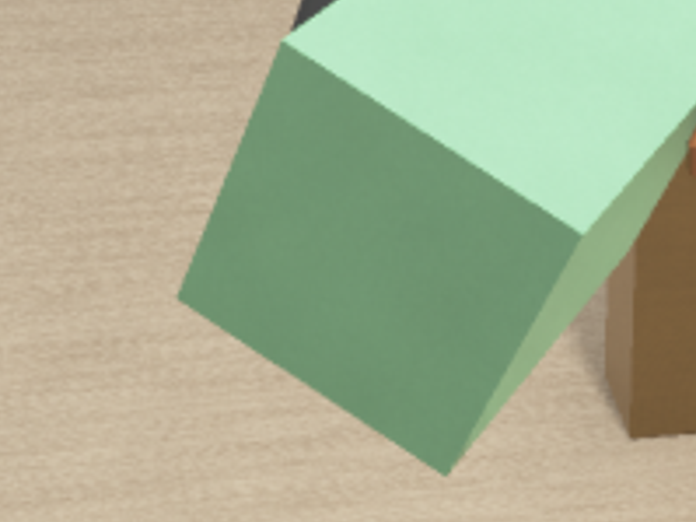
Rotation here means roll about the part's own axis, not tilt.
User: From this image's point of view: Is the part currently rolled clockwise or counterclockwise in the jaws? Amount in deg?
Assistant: clockwise, 28 deg
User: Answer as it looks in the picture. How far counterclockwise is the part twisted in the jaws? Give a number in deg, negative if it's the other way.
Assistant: -28
